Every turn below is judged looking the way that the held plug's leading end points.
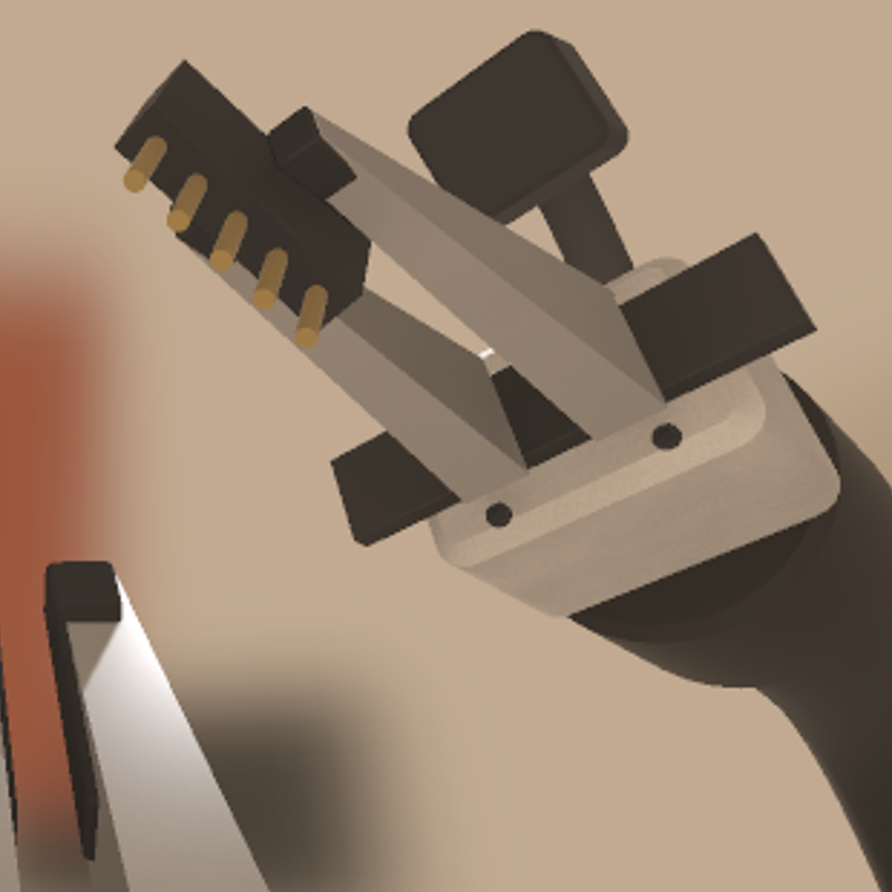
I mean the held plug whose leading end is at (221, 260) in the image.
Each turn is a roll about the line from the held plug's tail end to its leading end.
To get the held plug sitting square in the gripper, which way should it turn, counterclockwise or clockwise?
counterclockwise
